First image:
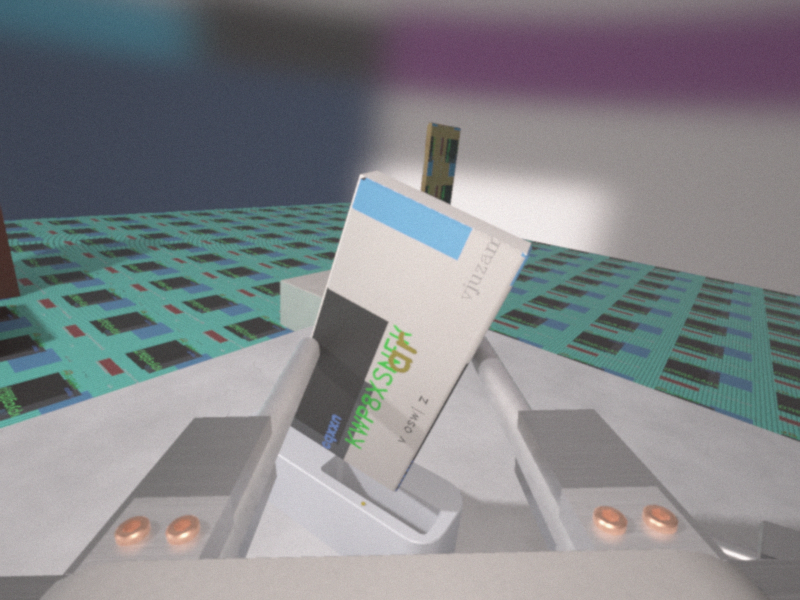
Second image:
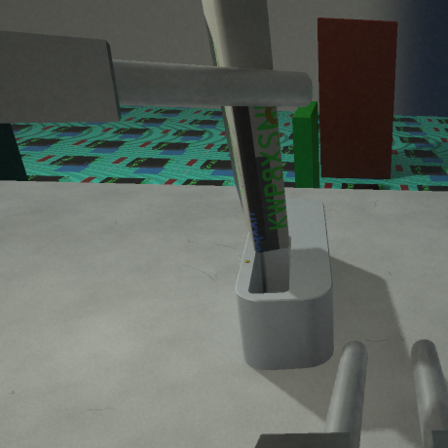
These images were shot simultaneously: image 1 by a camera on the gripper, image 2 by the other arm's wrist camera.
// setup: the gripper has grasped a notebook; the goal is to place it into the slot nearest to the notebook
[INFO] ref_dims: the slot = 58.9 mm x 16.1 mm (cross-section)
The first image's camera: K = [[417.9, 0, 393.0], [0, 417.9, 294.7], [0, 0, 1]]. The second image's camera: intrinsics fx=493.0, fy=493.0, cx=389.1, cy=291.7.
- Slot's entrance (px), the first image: (378, 489)
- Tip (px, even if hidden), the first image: (345, 446)
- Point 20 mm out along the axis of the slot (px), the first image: (381, 453)
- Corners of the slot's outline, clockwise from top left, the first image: (318, 468), (340, 451), (443, 511), (424, 536)
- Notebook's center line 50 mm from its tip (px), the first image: (380, 365)
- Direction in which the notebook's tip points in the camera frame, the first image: [-0.33, 0.81, 0.48]
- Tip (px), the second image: (260, 210)
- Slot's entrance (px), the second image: (272, 261)
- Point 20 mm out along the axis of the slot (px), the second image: (268, 219)
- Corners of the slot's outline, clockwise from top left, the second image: (258, 235), (291, 235), (288, 292), (247, 293)
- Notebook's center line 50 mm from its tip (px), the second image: (245, 107)
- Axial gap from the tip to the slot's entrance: 18.0 mm
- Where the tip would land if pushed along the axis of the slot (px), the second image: (263, 246)
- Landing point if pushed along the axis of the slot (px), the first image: (344, 478)
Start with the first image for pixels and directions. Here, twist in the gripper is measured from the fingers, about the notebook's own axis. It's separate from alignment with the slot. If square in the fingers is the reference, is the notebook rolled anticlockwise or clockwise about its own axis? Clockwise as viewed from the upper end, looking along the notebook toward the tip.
Clockwise
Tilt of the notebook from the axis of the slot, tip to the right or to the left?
Left
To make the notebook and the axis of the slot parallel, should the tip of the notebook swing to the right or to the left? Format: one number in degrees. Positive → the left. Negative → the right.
-14
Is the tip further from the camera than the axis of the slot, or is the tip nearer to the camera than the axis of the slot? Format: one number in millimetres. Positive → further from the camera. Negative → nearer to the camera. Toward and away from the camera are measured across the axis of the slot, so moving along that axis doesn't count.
+5.3
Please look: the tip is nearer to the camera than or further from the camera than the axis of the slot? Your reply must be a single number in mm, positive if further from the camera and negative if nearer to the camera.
+5.3
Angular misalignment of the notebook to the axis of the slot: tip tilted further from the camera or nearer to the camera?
Further
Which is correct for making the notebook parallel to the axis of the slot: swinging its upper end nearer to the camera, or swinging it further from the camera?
Further
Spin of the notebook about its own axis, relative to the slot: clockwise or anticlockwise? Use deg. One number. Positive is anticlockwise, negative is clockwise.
+13
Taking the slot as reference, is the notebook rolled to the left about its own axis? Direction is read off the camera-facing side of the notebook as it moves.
No
